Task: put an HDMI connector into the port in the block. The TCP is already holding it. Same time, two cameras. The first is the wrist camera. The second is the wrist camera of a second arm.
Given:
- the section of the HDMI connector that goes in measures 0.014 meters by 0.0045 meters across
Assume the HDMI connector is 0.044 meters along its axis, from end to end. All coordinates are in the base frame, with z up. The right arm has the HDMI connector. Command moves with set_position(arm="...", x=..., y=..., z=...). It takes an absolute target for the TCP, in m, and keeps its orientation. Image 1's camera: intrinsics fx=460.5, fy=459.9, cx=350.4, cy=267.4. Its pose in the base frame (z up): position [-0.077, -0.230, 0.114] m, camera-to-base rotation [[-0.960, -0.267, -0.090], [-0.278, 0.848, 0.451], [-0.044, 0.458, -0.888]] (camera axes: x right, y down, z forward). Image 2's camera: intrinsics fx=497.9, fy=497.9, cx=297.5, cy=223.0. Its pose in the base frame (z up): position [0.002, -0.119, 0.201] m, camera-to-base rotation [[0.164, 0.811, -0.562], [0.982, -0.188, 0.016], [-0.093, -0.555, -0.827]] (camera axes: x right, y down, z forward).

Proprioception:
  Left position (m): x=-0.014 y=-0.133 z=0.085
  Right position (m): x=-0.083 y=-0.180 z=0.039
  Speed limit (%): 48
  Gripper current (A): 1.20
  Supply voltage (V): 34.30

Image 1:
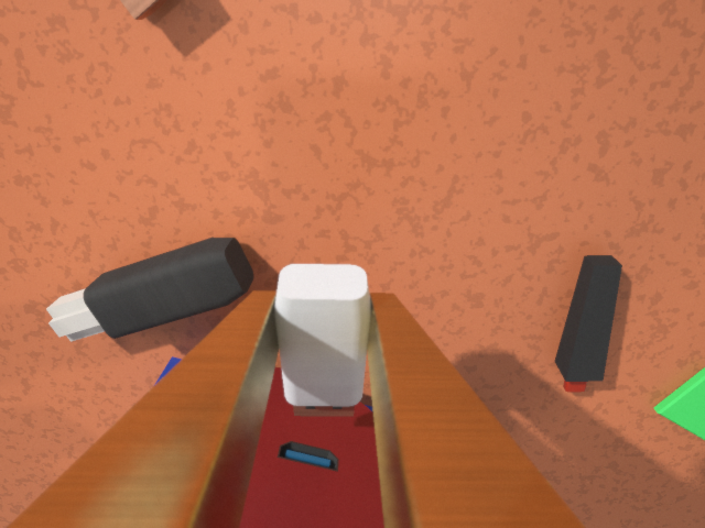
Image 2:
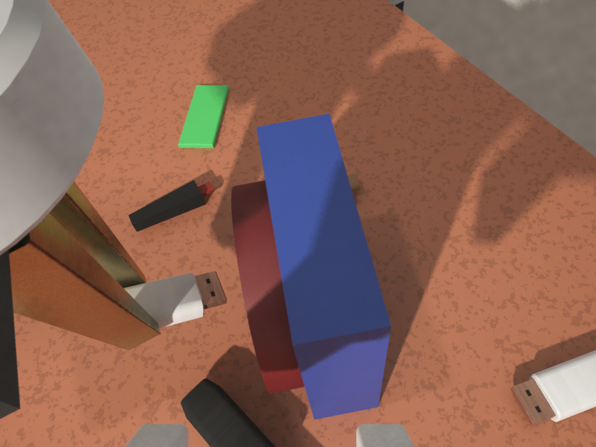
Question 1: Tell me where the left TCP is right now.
x=-0.014 y=-0.133 z=0.085
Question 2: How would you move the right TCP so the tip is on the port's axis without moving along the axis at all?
set_position(arm="right", x=-0.083, y=-0.180, z=0.042)
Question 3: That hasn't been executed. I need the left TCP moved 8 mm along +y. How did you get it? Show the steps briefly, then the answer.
Now at x=-0.014 y=-0.133 z=0.085
Move by x=0.000 y=0.008 z=0.000
x: -0.014 + 0.000 = -0.014
y: -0.133 + 0.008 = -0.125
z: 0.085 + 0.000 = 0.085
=> set_position(arm="left", x=-0.014, y=-0.125, z=0.085)
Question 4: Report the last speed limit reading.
48%
